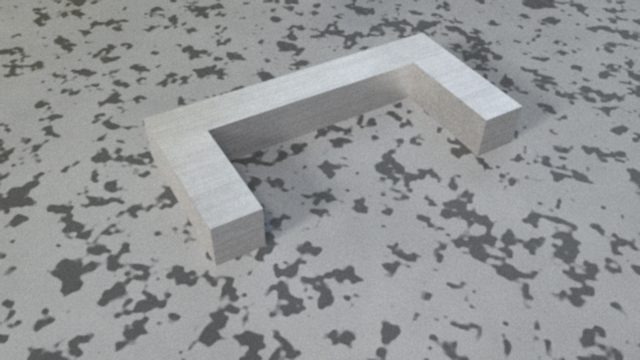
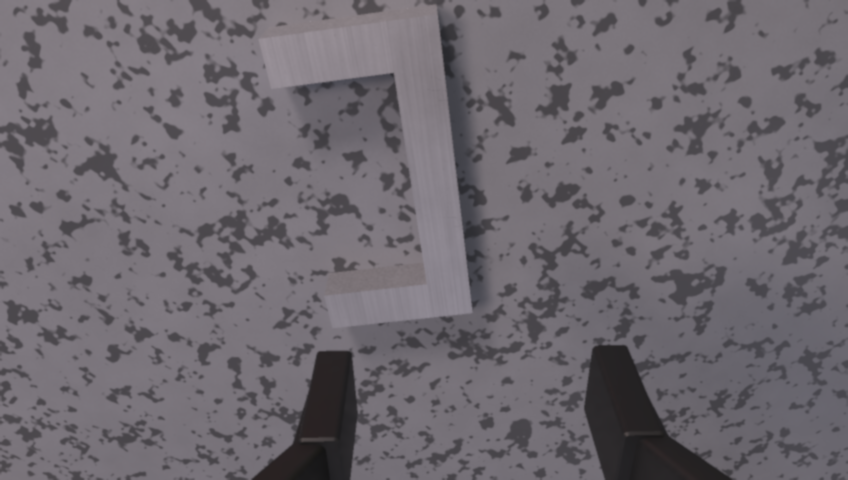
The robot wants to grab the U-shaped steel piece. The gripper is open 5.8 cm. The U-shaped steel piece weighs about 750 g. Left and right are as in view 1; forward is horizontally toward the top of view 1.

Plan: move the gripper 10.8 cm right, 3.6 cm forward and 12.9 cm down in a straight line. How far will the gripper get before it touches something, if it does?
All the way
